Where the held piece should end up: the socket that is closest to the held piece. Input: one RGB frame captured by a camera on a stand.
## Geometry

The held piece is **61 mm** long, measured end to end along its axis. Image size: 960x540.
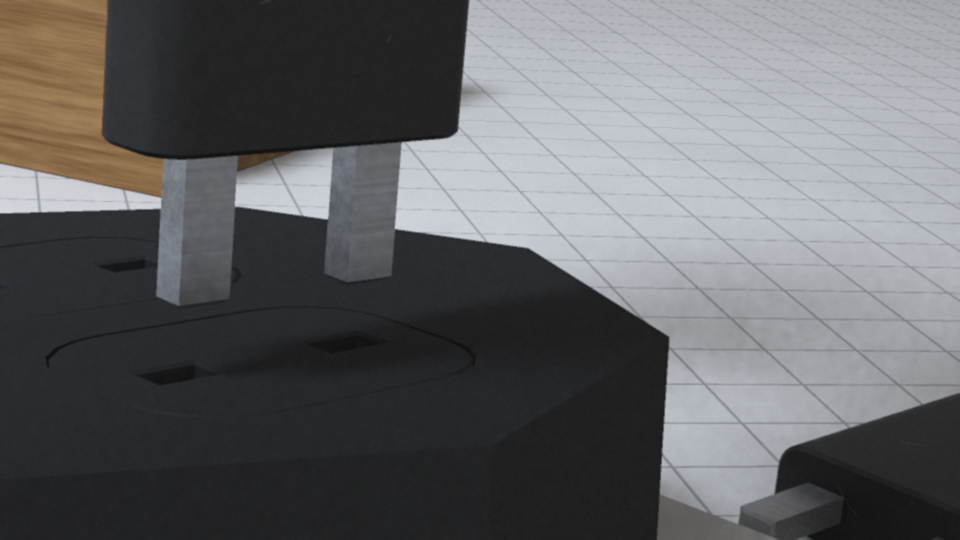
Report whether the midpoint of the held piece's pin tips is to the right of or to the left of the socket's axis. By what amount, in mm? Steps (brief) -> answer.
Leading end at [278, 290], socket at [264, 356]
Gap along the axis ≈ 7.8 mm
Pushed straight in, it lands at [276, 360]
Its miss has a component of 12.5 px right
Scale that way ≈ 9.31 px/mm
Offset = 12.5 / 9.31 = 1.3 mm
=> right, 1.3 mm
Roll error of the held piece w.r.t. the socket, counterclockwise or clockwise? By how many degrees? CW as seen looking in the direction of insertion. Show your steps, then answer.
Across its leading end, its midline runs from [167, 305] to [379, 276]
Matched to the socket, that would run from [165, 304] to [381, 276]
So it's rolled about 2° counterclockwise
=> counterclockwise, 2°
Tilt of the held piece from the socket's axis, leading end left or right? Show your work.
Leading end at [278, 290]
30 mm back along its center line: [296, 9]
If it were straight, that would be at [282, 8]
The difference has a component of 13.8 px right
At about 9.74 px/mm, that's 13.8 / 9.74 = 1.4 mm
Its back end leans asin(1.4 / 30) = 3° that way, so its leading end points left
=> left
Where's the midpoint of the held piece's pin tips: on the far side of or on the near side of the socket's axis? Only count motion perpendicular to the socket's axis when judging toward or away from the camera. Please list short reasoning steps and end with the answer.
Leading end at [278, 290], socket at [264, 356]
Gap along the axis ≈ 7.8 mm
Pushed straight in, it lands at [276, 360]
Its miss has a component of 3.6 px to the near side
Scale that way ≈ 2.53 px/mm
Offset = 3.6 / 2.53 = 1.4 mm
=> near side
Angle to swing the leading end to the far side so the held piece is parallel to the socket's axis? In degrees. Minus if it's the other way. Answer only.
-1
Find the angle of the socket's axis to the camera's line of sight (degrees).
74°
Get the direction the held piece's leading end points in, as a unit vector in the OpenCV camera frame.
[-0.09, 0.97, 0.25]
